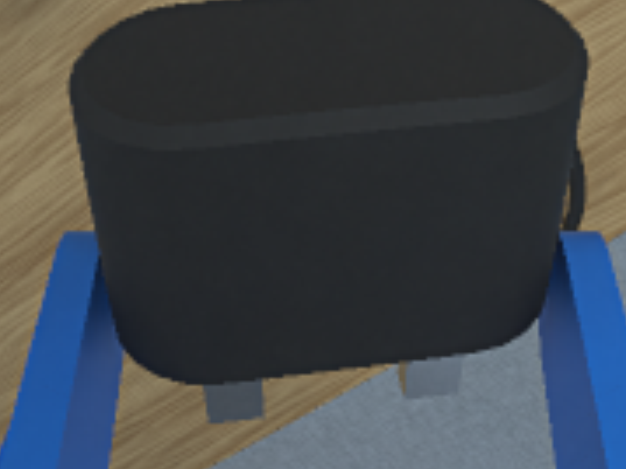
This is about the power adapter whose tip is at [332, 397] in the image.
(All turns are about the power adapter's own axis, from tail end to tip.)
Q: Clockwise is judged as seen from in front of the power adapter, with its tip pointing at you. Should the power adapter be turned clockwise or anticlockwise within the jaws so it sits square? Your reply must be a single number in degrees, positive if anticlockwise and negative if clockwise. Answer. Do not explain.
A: 9
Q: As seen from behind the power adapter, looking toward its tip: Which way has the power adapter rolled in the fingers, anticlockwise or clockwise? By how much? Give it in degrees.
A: 9° anticlockwise
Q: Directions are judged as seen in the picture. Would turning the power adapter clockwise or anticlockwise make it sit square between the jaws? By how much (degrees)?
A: 9° clockwise
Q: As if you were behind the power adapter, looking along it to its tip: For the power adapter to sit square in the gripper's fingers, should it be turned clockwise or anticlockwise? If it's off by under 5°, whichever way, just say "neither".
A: clockwise
